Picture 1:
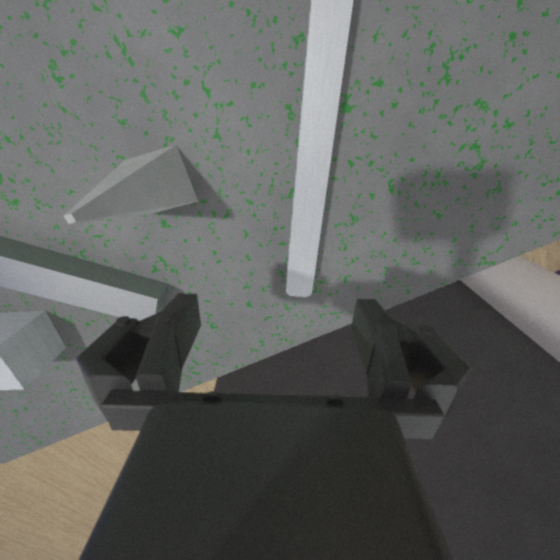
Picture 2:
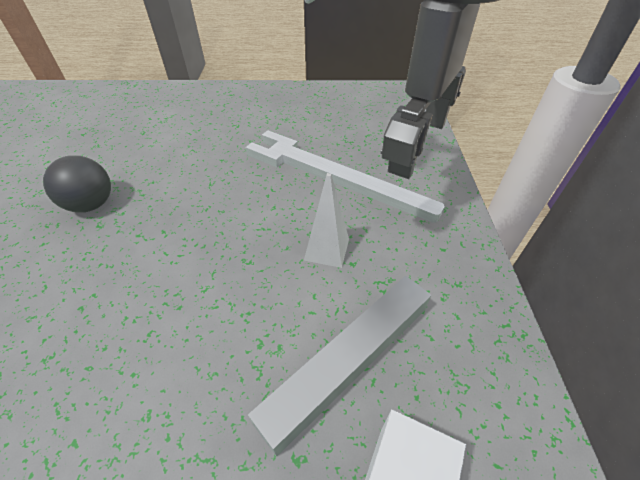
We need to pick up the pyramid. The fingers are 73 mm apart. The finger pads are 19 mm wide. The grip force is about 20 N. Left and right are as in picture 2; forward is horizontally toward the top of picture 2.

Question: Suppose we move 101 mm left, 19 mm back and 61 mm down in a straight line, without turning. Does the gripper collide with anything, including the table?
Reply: Yes
